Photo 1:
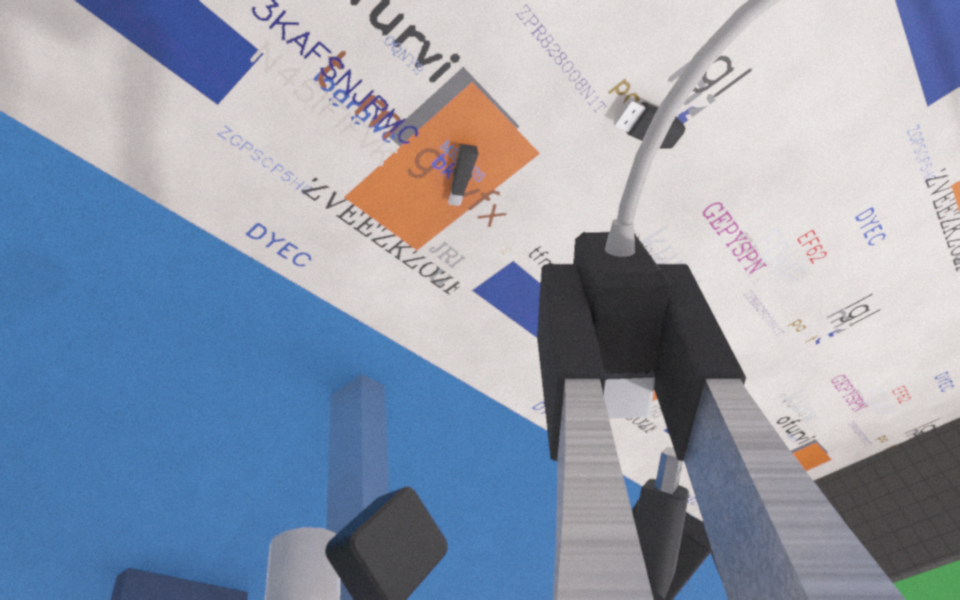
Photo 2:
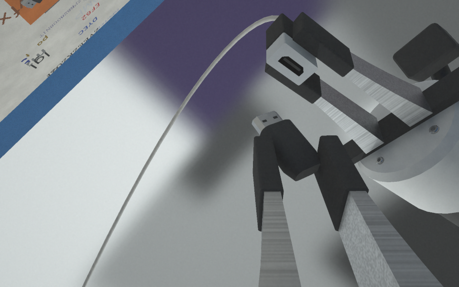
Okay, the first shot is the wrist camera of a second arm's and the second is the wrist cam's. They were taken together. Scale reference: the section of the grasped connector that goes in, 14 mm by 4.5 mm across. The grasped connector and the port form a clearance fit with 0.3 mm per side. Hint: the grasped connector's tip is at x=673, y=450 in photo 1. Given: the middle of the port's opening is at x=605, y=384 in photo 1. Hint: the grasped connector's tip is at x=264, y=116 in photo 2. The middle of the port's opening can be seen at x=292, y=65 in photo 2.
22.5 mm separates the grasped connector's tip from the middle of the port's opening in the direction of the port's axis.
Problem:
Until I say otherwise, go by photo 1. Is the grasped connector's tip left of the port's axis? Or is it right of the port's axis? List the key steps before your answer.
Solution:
Tip at x=673, y=450, port at x=605, y=384
Gap along the axis ≈ 22.5 mm
Pushed straight in, it lands at x=687, y=376
Its miss has a component of 79.5 px right
Scale that way ≈ 4.63 px/mm
Offset = 79.5 / 4.63 = 17.2 mm
Final answer: right
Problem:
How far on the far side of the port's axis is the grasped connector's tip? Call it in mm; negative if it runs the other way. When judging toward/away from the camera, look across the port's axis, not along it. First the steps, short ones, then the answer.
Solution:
Photo 1: tip at x=673, y=450, port at x=605, y=384
Photo 2: tip at x=264, y=116, port at x=292, y=65
Let g be the gap along the axis, d the offset away from photo 1's camera, and s the offset to the right in photo 1
s ≈ 17.2 mm
In photo 1 it looks 13.9 mm out along the axis: 0.81 g - 0.59 d + 0.04 s = 13.9
In photo 2 it looks -15.9 mm across the axis (right is positive): -0.87 d - 0.48 s = -15.9
Solving: g = 22.7 mm, d = 8.8 mm
Final answer: +8.8
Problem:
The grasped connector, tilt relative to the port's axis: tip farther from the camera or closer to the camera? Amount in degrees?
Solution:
farther, 33°
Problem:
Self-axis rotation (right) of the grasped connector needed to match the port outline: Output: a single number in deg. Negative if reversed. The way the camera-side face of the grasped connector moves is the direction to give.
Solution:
+30
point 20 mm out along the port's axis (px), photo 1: x=598, y=452
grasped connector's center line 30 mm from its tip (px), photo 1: x=650, y=573
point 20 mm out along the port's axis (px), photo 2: x=295, y=90
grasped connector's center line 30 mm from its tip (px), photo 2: x=300, y=162
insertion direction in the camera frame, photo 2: [0.08, -0.75, 0.66]
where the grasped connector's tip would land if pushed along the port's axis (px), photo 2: x=264, y=87
